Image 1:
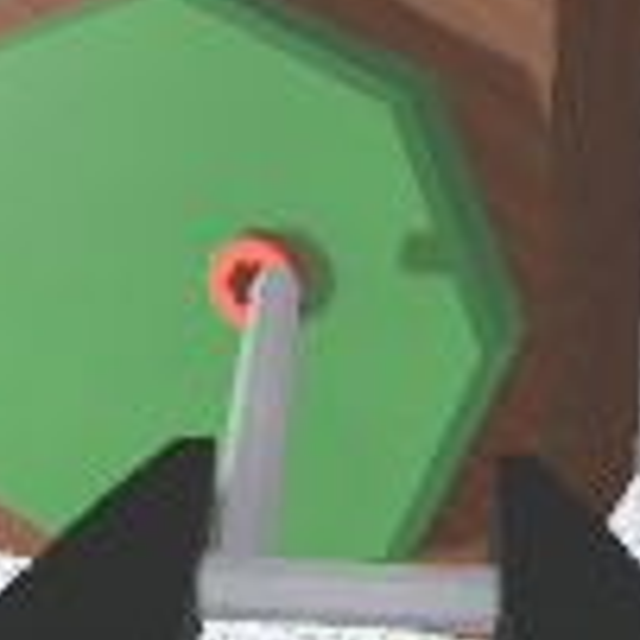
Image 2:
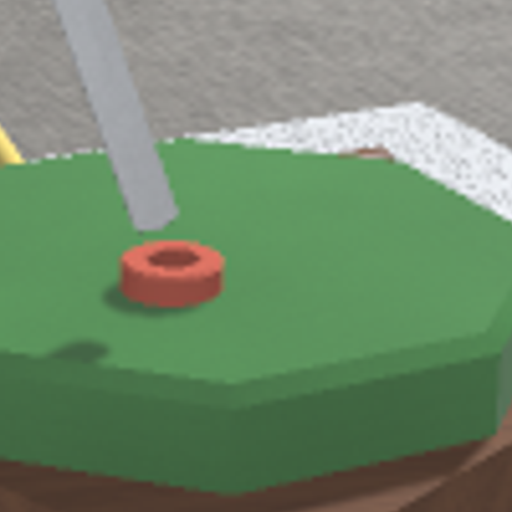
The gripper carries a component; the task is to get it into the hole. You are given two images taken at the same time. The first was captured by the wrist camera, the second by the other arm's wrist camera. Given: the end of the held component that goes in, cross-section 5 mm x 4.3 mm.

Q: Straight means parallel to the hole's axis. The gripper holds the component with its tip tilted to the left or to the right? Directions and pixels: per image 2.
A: The tip is tilted to the right.
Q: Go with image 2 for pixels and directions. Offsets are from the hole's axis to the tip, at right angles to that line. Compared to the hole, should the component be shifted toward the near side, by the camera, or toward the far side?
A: Toward the far side, 6.1 mm.
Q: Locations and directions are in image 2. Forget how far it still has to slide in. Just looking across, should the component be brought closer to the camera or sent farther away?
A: farther away
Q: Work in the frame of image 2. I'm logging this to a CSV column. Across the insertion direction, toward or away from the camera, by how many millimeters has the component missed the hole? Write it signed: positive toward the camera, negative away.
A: 6.1
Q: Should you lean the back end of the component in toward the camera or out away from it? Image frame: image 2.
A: away
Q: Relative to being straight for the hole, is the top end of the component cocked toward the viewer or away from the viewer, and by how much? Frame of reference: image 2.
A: Toward the viewer, 11°
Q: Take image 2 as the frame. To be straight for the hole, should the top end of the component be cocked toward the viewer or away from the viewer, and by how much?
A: Away from the viewer, 11°
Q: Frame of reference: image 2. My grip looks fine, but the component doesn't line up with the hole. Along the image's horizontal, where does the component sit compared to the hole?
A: To the left of it.
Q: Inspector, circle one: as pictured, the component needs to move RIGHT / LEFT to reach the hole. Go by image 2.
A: Right
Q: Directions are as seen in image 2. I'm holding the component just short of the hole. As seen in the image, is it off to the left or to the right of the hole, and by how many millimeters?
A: To the left, 1.6 mm
